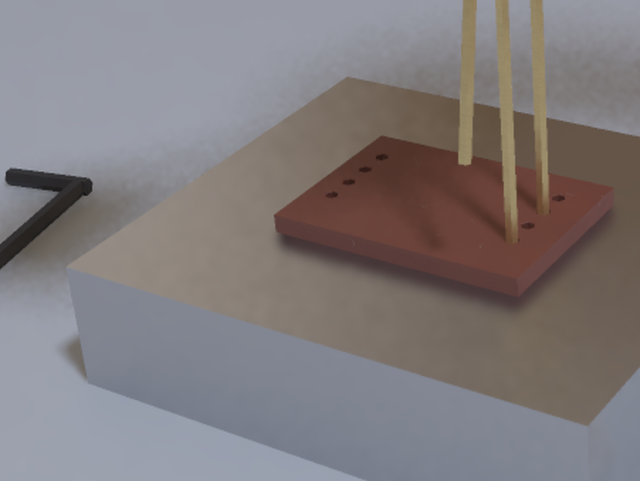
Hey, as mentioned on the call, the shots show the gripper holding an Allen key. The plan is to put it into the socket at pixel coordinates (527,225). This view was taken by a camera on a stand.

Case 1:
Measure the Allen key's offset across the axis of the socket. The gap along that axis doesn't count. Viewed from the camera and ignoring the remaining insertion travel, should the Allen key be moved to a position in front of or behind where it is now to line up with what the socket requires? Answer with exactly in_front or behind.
behind
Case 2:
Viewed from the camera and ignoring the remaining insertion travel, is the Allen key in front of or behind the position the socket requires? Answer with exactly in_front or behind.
in_front
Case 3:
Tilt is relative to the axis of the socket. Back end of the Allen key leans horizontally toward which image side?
Right
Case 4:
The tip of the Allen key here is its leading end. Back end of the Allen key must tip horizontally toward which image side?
Left
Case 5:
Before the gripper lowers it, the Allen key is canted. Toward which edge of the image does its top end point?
Right
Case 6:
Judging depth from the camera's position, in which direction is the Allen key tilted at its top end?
Away from the camera's position
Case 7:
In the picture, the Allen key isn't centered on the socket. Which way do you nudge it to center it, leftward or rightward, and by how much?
Rightward, 16 mm
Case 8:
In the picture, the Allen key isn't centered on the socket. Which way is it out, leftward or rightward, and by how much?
Leftward, 16 mm
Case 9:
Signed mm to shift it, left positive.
-16 mm
